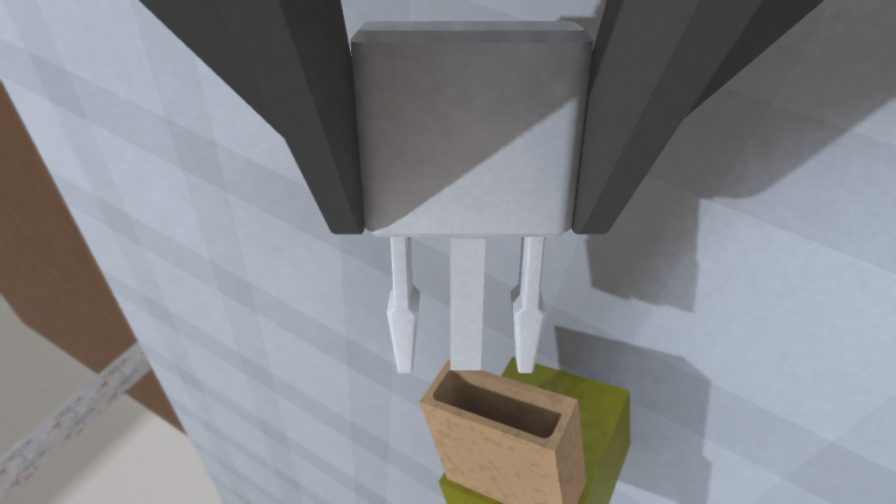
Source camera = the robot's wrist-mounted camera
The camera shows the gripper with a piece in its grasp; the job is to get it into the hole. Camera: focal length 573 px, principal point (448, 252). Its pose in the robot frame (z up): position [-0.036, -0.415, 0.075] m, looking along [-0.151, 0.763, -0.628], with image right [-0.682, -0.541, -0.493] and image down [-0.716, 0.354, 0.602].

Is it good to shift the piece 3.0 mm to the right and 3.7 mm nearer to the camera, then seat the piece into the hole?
No. That move goes the wrong way. Tilt the piece's back end 12.4° to the left and 6.8° nearer to the camera, pivoting on its leading end. Turn it 31.0° clockwise, as seen from its back end. Shift the piece 3.0 mm to the right and 3.7 mm further from the camera. Then slide it straight in.
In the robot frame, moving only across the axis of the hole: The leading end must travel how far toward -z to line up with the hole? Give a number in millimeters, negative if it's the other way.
4.8
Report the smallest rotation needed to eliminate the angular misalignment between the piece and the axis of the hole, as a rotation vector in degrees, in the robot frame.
[-8, -10, 6]
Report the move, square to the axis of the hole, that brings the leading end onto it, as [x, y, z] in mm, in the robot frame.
[0.0, 0.0, -4.8]
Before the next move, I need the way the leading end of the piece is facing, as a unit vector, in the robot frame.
[-0.70, 0.68, 0.22]
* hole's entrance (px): (496, 400)
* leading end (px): (464, 357)
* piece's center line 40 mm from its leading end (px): (470, 62)
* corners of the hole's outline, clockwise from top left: (450, 367), (566, 403), (549, 440), (429, 398)
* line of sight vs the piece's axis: 50.7°
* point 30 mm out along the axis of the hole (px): (462, 256)
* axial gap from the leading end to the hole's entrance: 15.5 mm
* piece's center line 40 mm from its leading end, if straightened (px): (391, 85)
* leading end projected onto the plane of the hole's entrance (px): (482, 424)
